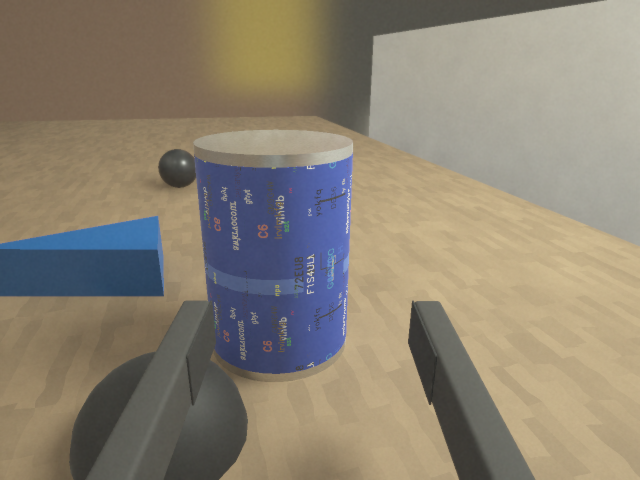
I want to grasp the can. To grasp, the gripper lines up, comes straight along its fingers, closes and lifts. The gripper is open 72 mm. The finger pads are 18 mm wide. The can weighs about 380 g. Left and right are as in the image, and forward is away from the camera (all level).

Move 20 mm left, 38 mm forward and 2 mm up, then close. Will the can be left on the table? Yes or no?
Yes

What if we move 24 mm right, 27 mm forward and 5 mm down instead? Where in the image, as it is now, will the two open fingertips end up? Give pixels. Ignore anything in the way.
(286, 298) and (453, 298)

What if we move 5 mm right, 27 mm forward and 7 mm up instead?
(239, 273) and (411, 273)

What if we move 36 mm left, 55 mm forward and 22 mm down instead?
(169, 300) and (313, 300)
